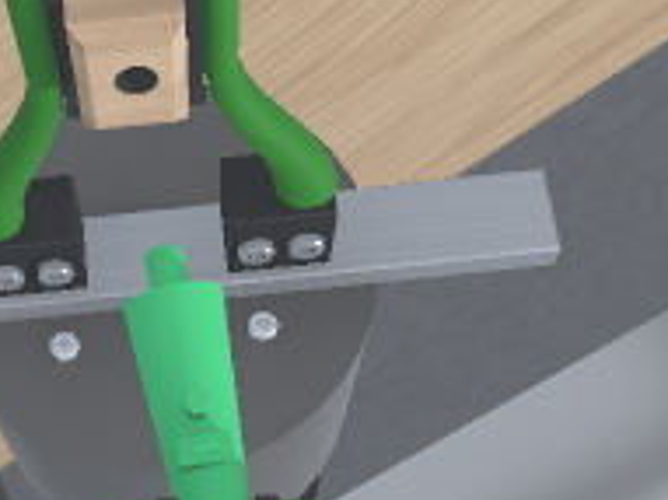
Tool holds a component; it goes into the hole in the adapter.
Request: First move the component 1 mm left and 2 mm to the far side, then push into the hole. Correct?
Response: No. Tilt the component's back end 5° left and 10° to the near side, pivoting on its leading end. Then make that move, and guide it straight in.
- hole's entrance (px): (136, 81)
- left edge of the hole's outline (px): (115, 83)
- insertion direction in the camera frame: [-0.08, -0.93, 0.35]
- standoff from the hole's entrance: 24 mm
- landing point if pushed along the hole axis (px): (145, 71)
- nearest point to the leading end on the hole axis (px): (152, 258)
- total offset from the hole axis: 2 mm
